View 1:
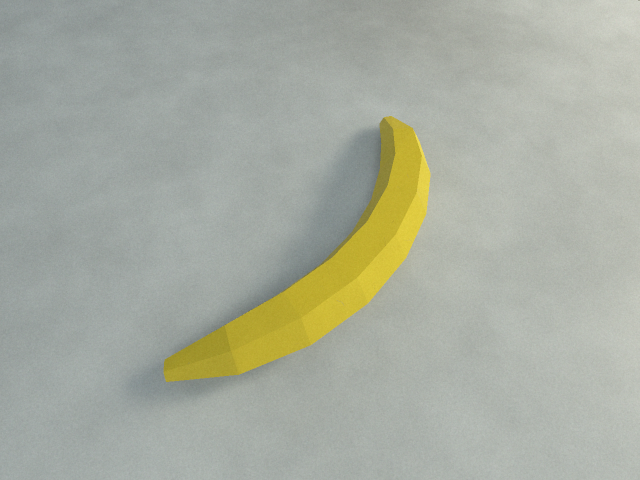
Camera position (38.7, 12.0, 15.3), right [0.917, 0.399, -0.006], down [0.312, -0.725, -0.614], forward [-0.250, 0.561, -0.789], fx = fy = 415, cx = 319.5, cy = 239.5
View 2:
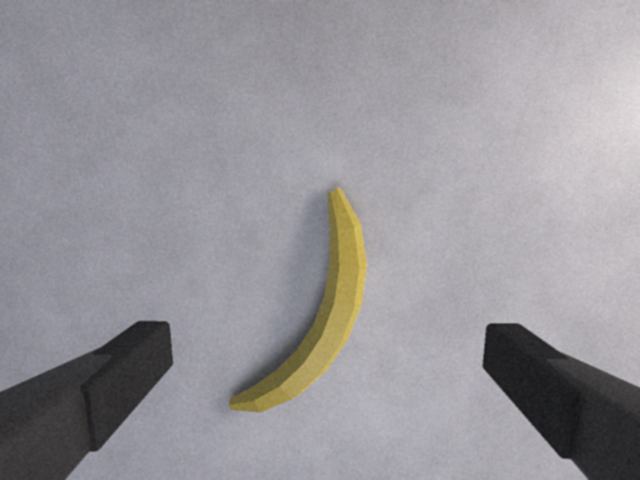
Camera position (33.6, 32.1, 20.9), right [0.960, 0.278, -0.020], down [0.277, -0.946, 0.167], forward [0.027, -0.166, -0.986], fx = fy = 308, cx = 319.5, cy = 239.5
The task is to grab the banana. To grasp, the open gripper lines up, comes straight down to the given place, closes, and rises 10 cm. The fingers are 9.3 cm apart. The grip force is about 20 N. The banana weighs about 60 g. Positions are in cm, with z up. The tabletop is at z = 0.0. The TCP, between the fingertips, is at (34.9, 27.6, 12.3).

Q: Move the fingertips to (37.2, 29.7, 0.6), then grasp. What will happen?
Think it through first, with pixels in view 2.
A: Open fingertips: (298, 238) and (439, 238)
Their height above the table: 0.6 cm
Way in: clear.
The fingers overlap it by 1.4 cm from their tips.
Width at the pads: 2.1 cm
Once gripped, the pads press on it about 5° from head-on.
Weight: about 60 g
Center of mass: (318, 325), 6.3 cm horizontally from the middle of where it's gripped
The pads can hold that.
Answer: It's held firmly, and lifts cleanly.
